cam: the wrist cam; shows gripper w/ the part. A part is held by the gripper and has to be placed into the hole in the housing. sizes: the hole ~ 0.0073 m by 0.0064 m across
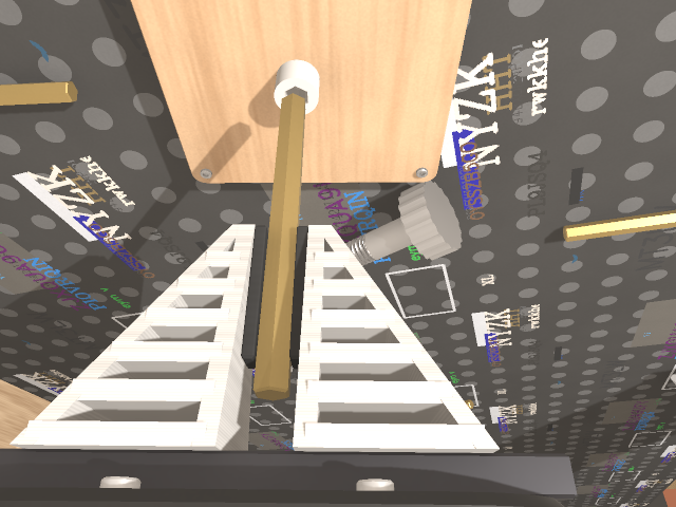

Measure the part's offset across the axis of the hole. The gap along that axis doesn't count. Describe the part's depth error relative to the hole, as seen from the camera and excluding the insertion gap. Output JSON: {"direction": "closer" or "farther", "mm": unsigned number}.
{"direction": "closer", "mm": 4}
